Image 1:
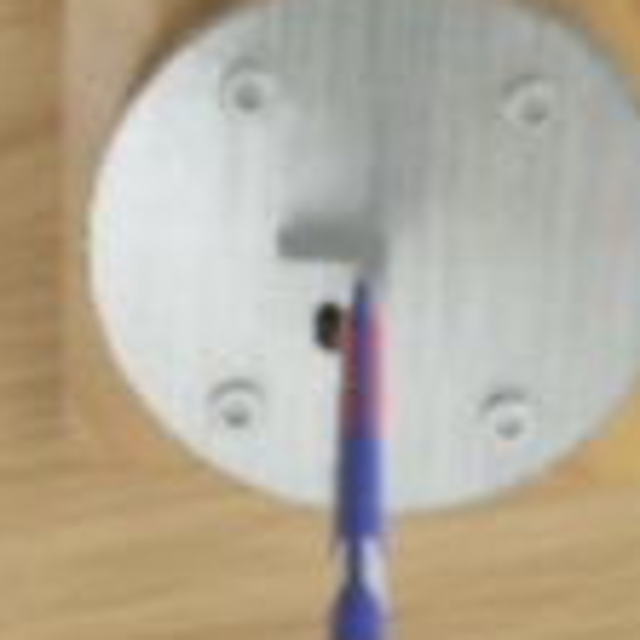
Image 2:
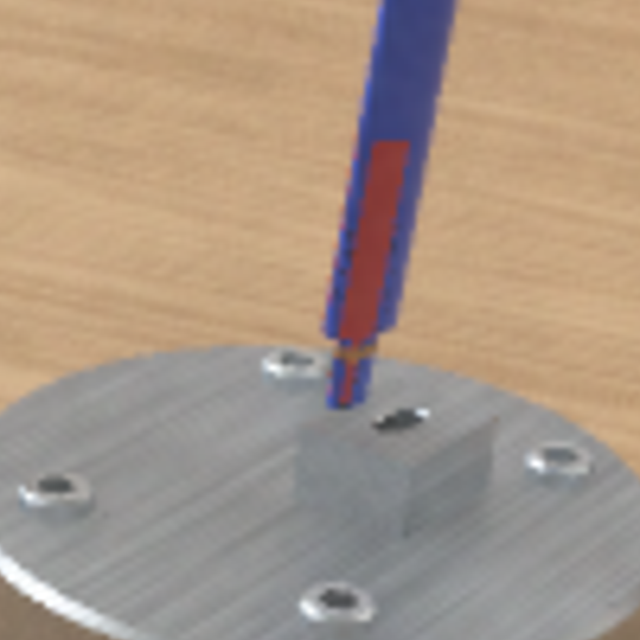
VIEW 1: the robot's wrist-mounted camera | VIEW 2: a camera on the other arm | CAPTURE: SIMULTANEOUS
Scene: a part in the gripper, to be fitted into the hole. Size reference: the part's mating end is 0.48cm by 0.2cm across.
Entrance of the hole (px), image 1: (328, 328)
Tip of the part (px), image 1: (361, 300)
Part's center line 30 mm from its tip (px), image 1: (357, 530)
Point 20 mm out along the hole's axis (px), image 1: (325, 445)
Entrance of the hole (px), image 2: (399, 419)
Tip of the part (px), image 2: (345, 403)
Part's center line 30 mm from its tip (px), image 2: (411, 46)
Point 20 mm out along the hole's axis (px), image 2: (424, 193)
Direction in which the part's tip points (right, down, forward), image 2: [-0.16, 0.93, 0.34]
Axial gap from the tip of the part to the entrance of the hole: 0.0018 m
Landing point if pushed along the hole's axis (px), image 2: (343, 423)
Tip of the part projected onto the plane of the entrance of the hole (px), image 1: (361, 291)

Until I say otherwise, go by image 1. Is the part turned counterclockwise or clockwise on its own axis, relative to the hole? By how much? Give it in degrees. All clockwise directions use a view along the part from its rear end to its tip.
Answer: Can't tell exactly from this view: probably between 24° clockwise and 6° counterclockwise. A closer look or another angle would help.

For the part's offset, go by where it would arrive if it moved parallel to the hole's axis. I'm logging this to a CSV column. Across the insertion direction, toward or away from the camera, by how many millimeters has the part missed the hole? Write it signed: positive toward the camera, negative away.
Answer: 3.9

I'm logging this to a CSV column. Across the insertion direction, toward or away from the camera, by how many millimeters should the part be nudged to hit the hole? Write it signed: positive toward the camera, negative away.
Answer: -3.9

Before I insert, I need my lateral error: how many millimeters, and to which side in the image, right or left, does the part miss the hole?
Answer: 3.1 mm, right

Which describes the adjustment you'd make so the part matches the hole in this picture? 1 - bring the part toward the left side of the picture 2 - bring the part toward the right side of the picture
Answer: 1

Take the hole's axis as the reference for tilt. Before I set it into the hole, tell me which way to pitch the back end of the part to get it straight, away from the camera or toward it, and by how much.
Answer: Toward the camera by 8°

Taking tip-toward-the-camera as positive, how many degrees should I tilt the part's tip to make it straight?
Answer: -8 degrees

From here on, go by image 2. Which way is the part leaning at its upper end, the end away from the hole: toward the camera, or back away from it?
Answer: Back away from it

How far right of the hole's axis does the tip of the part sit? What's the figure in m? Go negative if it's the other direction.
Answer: -0.0046

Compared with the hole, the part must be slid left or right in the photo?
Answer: Right

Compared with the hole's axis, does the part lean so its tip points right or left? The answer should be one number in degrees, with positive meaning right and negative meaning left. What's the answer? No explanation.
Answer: -4

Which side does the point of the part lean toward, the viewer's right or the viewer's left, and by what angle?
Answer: The viewer's left, 4°
